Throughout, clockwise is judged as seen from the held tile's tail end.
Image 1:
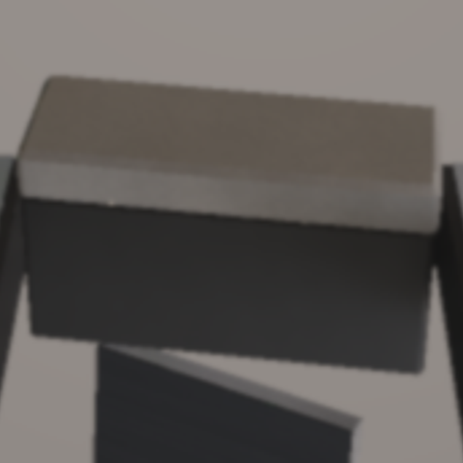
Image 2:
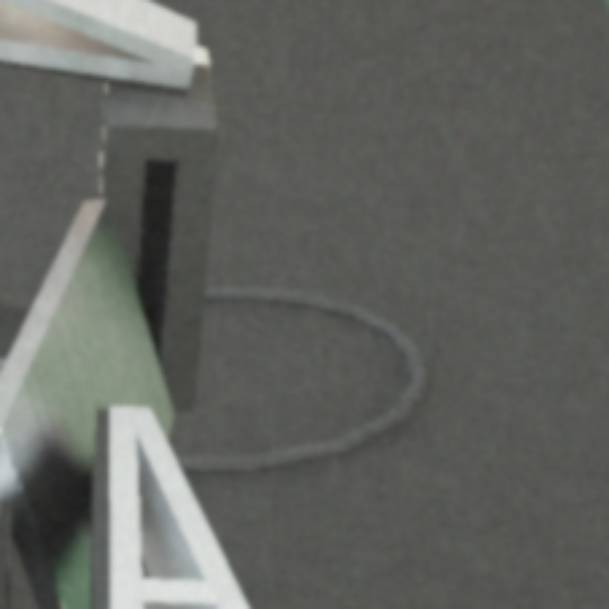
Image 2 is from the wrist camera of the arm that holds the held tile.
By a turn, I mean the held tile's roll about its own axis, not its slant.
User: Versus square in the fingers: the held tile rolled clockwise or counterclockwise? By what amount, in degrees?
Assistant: 19° counterclockwise

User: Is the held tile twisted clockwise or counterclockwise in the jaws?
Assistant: Counterclockwise
